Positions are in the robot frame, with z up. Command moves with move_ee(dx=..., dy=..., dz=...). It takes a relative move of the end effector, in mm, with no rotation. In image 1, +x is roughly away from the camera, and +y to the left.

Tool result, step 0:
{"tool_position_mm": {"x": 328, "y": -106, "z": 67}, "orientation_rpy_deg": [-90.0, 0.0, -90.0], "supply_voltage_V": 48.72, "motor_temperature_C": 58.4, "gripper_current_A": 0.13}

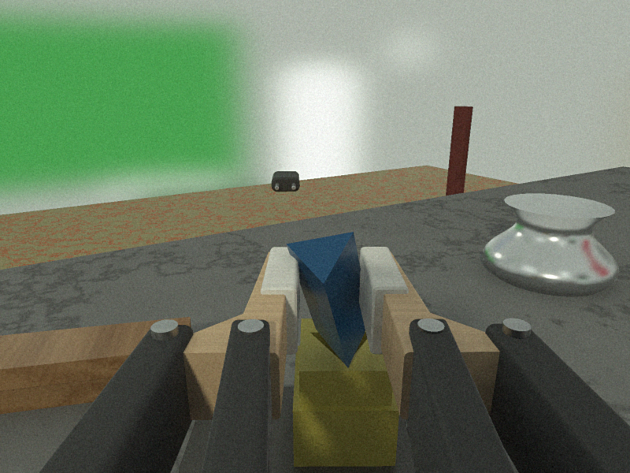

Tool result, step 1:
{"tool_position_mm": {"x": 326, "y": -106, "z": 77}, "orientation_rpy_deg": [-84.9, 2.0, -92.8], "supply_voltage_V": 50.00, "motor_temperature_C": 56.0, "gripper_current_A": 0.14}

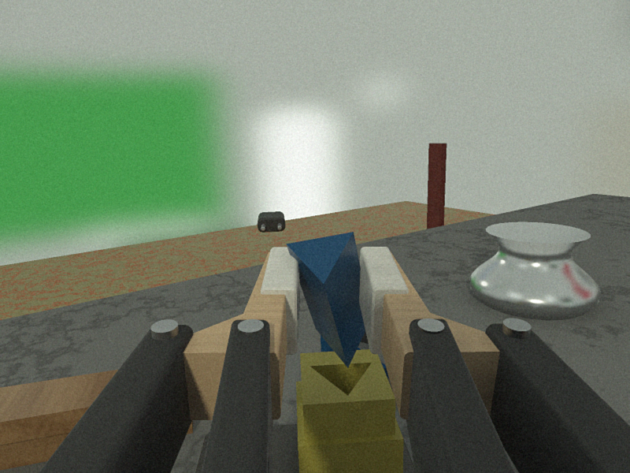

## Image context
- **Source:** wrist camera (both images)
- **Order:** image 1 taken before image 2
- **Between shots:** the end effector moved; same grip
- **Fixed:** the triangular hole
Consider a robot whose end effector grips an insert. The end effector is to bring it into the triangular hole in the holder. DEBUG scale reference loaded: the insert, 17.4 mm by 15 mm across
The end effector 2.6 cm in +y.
move_ee(dx=0, dy=26, dz=0)
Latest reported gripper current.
0.14 A
